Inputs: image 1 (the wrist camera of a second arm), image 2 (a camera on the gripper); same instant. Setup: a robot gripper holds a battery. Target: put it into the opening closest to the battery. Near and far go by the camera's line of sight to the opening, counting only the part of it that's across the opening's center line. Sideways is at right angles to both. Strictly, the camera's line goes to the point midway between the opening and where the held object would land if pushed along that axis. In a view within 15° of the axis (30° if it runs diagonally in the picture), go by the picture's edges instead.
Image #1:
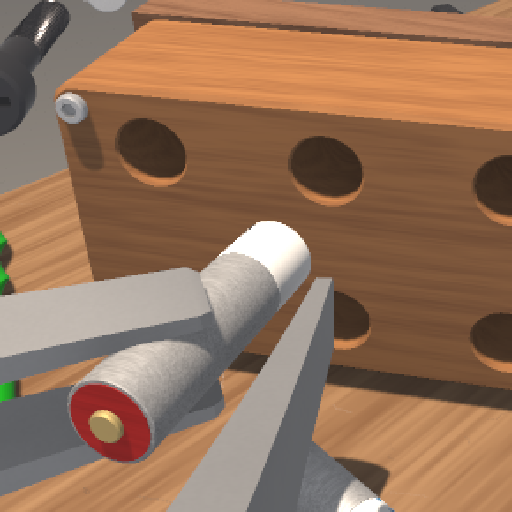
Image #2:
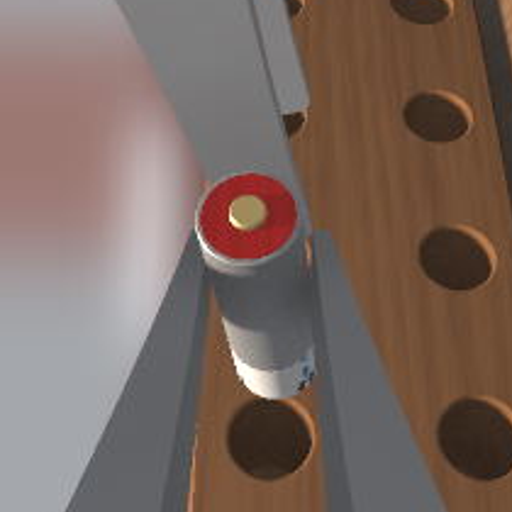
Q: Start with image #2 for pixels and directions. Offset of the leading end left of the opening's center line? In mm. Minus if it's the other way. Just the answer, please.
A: -0.8

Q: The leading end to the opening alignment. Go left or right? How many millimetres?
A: Left, 0.8 mm

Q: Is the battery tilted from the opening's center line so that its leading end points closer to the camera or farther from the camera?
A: Farther

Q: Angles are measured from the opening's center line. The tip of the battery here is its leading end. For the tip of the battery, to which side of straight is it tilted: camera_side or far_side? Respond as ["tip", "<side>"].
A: ["tip", "far_side"]

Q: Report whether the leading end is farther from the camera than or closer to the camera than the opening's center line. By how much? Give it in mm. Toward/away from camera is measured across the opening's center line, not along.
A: Farther, 0.4 mm

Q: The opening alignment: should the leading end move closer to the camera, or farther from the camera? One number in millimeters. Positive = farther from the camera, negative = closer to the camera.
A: -0.4

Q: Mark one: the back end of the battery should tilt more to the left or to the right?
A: right

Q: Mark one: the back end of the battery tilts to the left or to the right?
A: left

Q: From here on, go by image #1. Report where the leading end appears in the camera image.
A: (277, 254)

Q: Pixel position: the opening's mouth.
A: (325, 171)

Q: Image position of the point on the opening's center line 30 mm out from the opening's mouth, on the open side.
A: (275, 249)

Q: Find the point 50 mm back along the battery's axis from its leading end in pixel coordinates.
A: (109, 423)

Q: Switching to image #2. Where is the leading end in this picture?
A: (277, 358)

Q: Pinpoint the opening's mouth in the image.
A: (270, 436)

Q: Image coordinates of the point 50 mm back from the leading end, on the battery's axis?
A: (248, 215)

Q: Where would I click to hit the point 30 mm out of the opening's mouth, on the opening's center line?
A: (272, 361)

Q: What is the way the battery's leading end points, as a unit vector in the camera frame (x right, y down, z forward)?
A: [0.07, 0.60, 0.80]

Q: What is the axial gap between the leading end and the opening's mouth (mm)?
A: 30.2 mm

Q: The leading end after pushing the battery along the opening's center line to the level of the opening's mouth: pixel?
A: (274, 434)

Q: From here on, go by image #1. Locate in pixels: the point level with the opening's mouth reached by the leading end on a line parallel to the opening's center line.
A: (327, 175)

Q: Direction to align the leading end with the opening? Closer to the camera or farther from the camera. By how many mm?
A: Closer, 0.5 mm

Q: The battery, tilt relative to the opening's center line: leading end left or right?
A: Right
